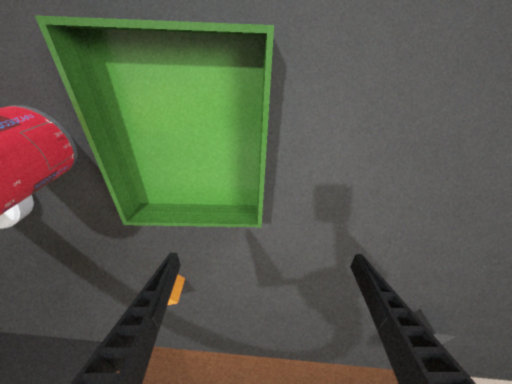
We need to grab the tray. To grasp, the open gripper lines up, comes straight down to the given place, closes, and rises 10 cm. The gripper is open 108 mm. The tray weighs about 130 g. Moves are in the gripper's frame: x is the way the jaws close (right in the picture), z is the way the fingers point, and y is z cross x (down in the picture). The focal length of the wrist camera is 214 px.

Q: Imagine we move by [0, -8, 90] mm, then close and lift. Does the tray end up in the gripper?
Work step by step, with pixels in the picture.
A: Open fingertips: [204, 175] and [318, 177]
Their height above the table: 20 mm
Way in: clear.
The fingers overlap it by 15 mm from their tips.
Width at the pads: 3 mm
Once gripped, the pads press on it head-on.
Weight: about 130 g
Center of mass: [187, 140], 75 mm horizontally from the middle of where it's gripped
The pads can hold that.
Answer: Yes.

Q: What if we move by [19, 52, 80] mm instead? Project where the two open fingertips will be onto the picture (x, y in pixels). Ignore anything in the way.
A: [227, 229] and [328, 230]

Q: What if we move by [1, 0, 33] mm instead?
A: [192, 222] and [336, 224]

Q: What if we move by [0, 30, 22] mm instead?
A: [194, 260] and [331, 261]

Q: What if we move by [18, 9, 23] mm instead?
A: [215, 241] and [360, 243]

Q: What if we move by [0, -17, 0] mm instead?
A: [173, 239] and [360, 241]

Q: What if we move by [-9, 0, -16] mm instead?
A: [153, 283] and [346, 284]

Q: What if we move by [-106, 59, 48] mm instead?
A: [91, 257] and [206, 258]
